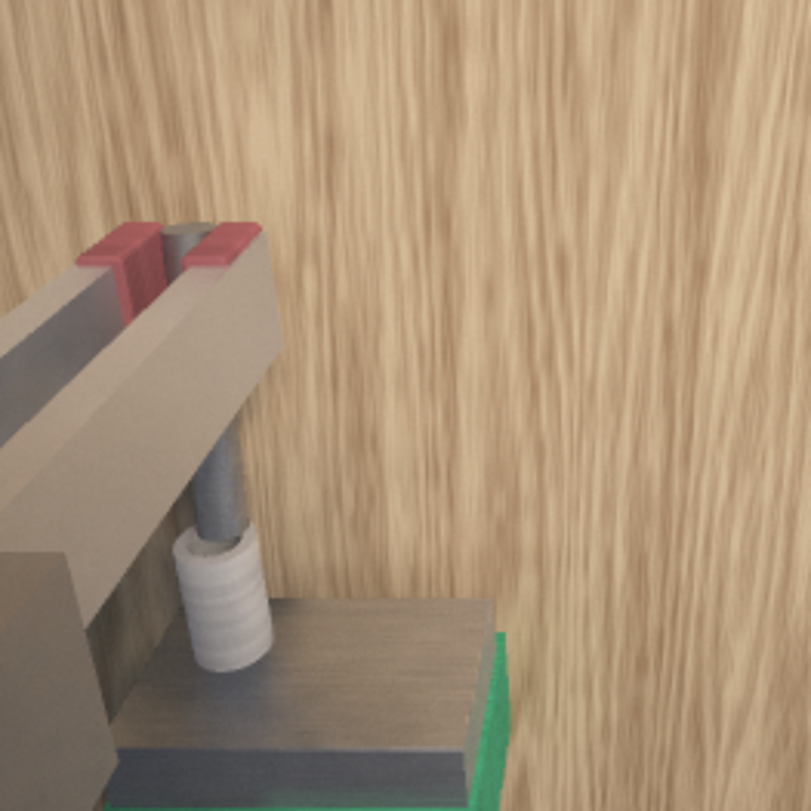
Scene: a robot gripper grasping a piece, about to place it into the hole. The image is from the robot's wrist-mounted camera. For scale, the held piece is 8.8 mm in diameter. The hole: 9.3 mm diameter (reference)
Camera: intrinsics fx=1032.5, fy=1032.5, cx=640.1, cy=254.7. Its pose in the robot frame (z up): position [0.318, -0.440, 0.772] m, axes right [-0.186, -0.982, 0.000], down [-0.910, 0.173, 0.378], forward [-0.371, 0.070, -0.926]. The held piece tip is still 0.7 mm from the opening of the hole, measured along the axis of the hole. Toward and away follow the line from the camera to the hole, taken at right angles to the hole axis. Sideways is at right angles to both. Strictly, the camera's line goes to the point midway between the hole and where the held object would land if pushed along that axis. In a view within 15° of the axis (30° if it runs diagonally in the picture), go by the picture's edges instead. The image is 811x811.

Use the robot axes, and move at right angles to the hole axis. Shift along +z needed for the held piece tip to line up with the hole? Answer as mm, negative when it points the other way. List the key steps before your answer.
Move right ≈ -1.7 mm, along [-0.17, -0.88, -0.44]
Move to the far side ≈ -2.0 mm, along [0.08, 0.44, -0.90]
z: -1.7 × -0.44 + -2.0 × -0.9 = 2.5 mm
Answer: 2.5
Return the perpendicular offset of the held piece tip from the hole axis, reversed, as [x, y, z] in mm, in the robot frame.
[0.1, 0.6, 2.5]
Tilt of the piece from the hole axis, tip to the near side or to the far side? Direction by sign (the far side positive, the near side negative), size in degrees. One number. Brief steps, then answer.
Tip at (223, 528)
50 mm back along its center line: (192, 259)
If it were straight, that would be at (176, 271)
The difference has a component of 11.7 px to the far side
At about 2.17 px/mm, that's 11.7 / 2.17 = 5.4 mm
Its rear end leans asin(5.4 / 50) = 6° that way, so its tip points to the near side
Answer: -6
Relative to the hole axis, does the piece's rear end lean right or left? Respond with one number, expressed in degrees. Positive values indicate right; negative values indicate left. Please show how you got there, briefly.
Tip at (223, 528)
50 mm back along its center line: (192, 259)
If it were straight, that would be at (176, 271)
The difference has a component of 19.1 px right
At about 6.66 px/mm, that's 19.1 / 6.66 = 2.9 mm
Its rear end leans asin(2.9 / 50) = 3° that way, so its tip points left
Answer: 3
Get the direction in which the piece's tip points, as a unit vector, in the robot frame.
[-0.97, 0.19, 0.12]
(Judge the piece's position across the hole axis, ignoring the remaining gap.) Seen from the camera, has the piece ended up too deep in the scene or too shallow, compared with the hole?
Too deep
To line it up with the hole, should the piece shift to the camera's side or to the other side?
the camera's side
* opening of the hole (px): (215, 540)
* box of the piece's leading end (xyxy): [196, 516, 249, 541]
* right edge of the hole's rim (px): (242, 533)
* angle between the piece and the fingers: 97°
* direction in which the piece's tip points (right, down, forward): [0.00, 0.97, 0.26]
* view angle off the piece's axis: 62°
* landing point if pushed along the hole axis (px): (224, 531)
